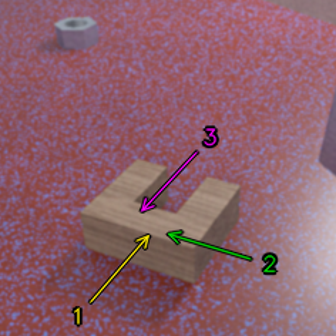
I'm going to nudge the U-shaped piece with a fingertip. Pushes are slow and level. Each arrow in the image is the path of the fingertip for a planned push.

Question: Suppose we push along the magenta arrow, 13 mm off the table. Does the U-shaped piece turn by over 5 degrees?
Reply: Yes
